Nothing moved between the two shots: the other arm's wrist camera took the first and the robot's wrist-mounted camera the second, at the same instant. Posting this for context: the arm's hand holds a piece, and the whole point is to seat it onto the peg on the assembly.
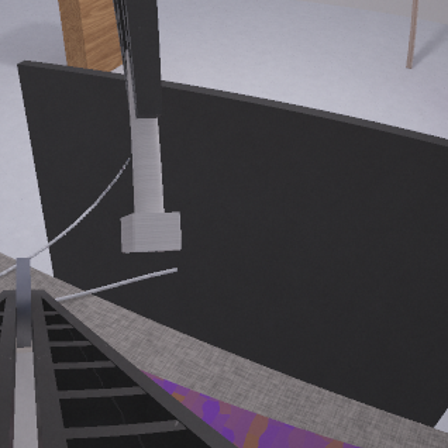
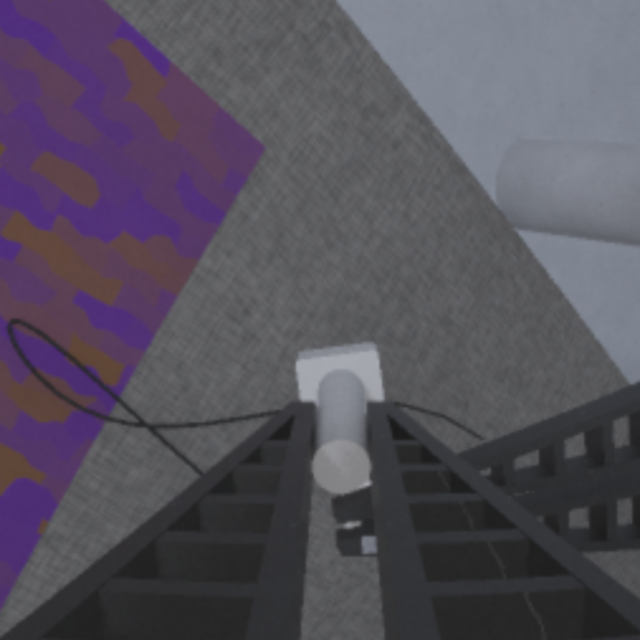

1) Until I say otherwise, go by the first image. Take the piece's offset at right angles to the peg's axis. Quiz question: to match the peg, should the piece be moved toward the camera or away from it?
Toward it
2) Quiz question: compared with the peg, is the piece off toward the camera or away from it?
Away from it
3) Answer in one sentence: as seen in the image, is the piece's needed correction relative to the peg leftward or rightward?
Its needed correction is leftward.
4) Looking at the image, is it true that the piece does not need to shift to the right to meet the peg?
Yes
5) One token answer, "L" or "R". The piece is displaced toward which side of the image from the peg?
R
